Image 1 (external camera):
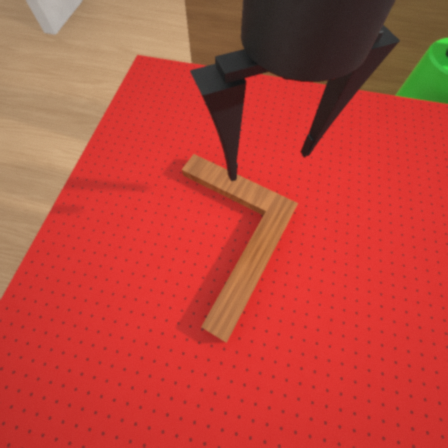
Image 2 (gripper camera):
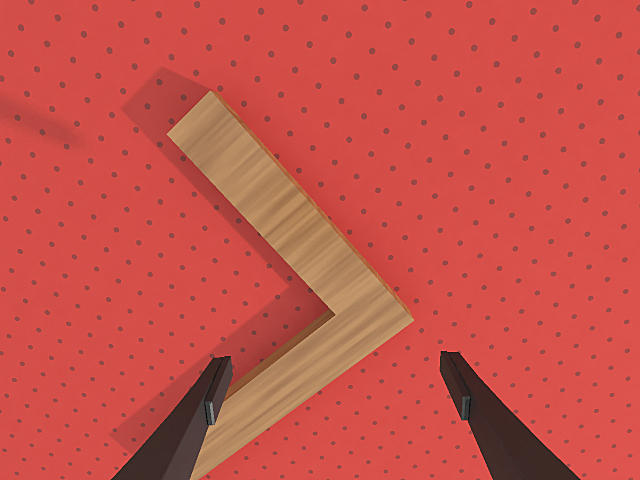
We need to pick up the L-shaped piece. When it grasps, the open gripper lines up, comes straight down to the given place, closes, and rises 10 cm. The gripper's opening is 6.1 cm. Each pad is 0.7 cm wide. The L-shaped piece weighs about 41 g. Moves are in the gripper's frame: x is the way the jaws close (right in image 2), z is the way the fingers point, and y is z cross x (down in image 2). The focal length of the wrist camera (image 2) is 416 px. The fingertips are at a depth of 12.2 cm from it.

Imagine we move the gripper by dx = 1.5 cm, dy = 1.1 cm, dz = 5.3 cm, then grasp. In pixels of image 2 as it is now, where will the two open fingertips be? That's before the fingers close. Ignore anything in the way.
(298, 314) and (442, 311)

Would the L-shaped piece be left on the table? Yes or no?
Yes

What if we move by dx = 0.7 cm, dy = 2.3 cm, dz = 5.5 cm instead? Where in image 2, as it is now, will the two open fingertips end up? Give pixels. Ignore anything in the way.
(280, 338) and (420, 335)

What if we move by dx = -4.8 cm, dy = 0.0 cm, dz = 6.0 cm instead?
(154, 289) and (293, 285)

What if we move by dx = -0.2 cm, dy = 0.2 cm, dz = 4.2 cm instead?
(251, 310) and (407, 306)
